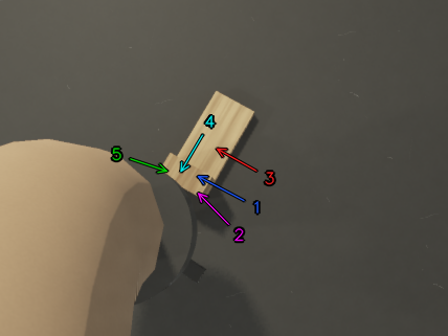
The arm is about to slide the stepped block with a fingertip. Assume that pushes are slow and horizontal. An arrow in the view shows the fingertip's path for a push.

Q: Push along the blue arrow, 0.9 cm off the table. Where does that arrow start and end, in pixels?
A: From [244, 200] to [198, 176]

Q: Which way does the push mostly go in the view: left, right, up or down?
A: left

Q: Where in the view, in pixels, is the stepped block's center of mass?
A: [201, 157]

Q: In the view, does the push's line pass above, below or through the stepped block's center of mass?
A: Below it

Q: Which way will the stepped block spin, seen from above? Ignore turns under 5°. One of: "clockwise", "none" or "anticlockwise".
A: clockwise
